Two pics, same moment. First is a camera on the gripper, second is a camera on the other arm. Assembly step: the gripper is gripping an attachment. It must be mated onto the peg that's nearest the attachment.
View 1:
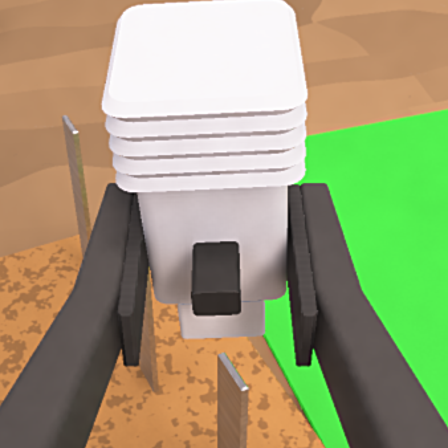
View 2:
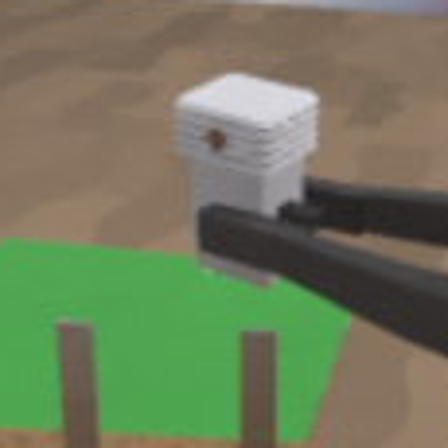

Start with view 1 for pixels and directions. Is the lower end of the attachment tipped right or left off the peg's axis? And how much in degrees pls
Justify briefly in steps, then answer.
Lower end at [222, 289]
30 mm back along its center line: [211, 141]
If it were straight, that would be at [223, 134]
The difference has a component of 12.1 px left
At about 7.12 px/mm, that's 12.1 / 7.12 = 1.7 mm
Its top leans asin(1.7 / 30) = 3° that way, so its lower end points right
So: right, 3°
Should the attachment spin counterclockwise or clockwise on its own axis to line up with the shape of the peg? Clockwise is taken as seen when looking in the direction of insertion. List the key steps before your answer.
Across its lower end, its midline runs from [183, 290] to [262, 287]
Matched to the peg, that would run from [186, 303] to [257, 275]
So it's rolled about 26° clockwise
So: counterclockwise
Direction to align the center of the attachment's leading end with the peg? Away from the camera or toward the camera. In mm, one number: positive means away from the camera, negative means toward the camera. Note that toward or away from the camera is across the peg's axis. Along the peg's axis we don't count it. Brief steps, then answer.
View 1: lower end at [222, 289], peg at [232, 369]
View 2: lower end at [245, 267], peg at [258, 329]
Let g be the gap along the axis, d the offset away from view 1's camera, and s the offset to the right in view 1
s ≈ -1.9 mm
In view 1 it looks 13.2 mm out along the axis: 0.66 g + 0.76 d + 0.01 s = 13.2
In view 2 it looks -3.0 mm across the axis (right is positive): -0.82 d + 0.57 s = -3.0
Solving: g = 17.3 mm, d = 2.3 mm
So: -2.3
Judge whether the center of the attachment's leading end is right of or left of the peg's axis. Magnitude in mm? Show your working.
Lower end at [222, 289], peg at [232, 369]
Gap along the axis ≈ 17.5 mm
Pushed straight on, it lands at [222, 359]
Its miss has a component of 10.7 px left
Scale that way ≈ 5.58 px/mm
Offset = 10.7 / 5.58 = 1.9 mm
So: left, 1.9 mm
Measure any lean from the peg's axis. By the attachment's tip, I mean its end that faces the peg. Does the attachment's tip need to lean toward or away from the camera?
It needs to lean toward the camera.
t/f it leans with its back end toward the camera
true
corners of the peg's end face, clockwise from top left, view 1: [217, 353], [224, 350], [248, 387], [241, 389]
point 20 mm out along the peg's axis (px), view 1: [234, 287]
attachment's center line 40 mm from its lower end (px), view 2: [247, 115]
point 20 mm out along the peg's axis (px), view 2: [257, 257]
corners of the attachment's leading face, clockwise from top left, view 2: [194, 266], [225, 245], [296, 268], [267, 291]
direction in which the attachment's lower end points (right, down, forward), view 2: [-0.05, 0.91, 0.41]
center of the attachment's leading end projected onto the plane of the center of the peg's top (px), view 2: [246, 330]
